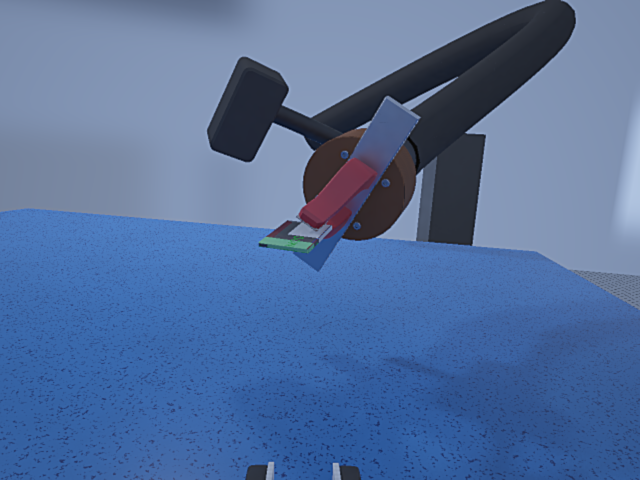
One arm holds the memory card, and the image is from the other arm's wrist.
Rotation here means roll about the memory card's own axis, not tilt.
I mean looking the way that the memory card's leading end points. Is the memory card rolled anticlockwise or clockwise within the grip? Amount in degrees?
clockwise, 31°

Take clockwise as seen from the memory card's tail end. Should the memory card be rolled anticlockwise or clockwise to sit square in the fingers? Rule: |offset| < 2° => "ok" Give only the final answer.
anticlockwise

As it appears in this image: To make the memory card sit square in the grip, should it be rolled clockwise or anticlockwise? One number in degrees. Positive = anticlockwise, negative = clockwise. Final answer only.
-31

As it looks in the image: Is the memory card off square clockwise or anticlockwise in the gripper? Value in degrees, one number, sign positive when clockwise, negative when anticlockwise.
-31
